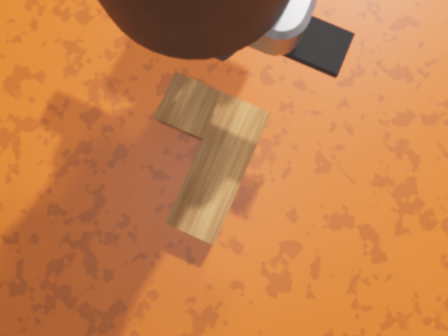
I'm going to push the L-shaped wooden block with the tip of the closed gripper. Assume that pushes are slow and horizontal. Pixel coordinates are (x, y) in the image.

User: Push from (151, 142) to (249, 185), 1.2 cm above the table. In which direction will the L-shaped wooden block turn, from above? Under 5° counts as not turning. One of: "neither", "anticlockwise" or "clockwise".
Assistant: anticlockwise
